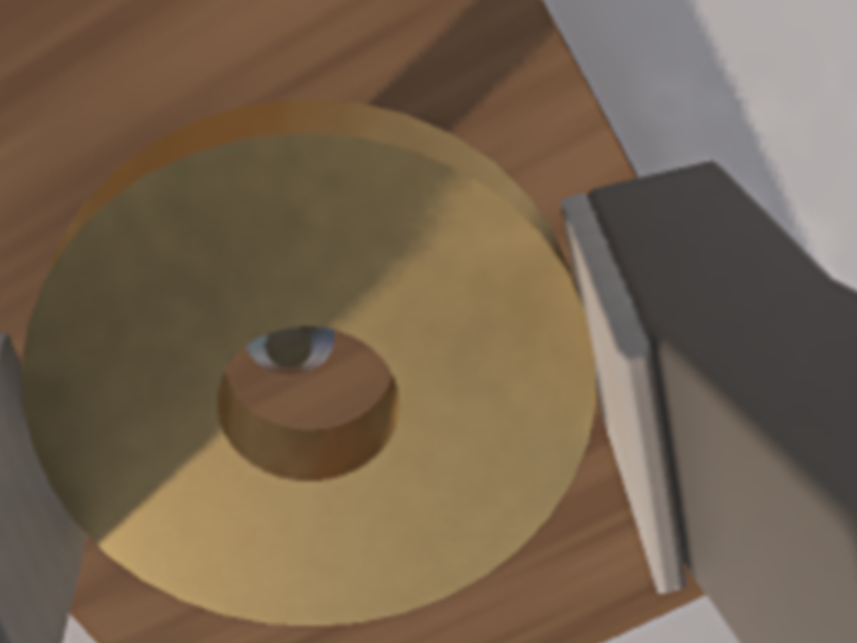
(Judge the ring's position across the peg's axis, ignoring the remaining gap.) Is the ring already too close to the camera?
Yes
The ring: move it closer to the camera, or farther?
Farther
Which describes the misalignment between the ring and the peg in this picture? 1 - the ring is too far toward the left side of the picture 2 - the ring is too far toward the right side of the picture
2
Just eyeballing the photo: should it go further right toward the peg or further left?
It should go further left.
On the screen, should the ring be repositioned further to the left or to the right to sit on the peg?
It should be repositioned further to the left.
